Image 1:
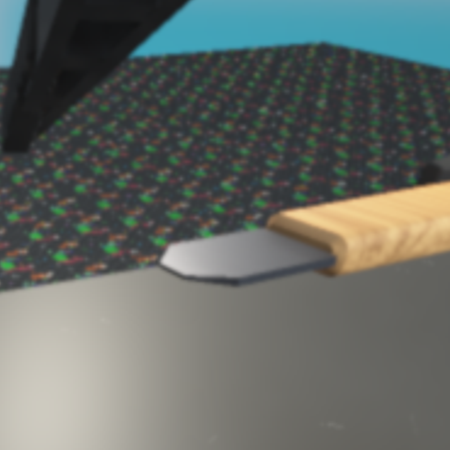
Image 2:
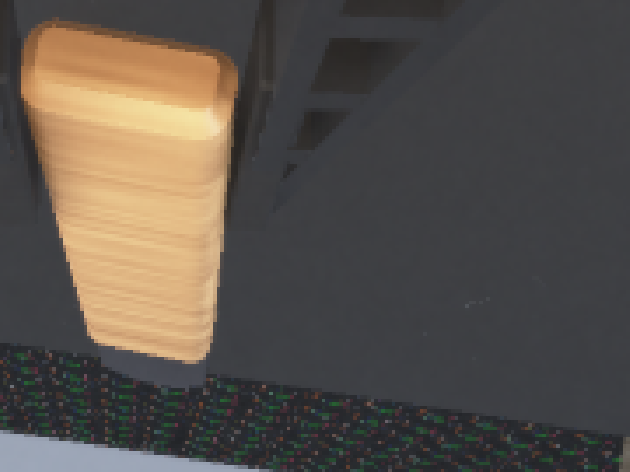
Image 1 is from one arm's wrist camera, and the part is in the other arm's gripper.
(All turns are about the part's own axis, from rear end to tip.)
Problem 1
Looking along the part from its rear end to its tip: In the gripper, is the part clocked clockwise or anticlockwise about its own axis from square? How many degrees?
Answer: 11° clockwise
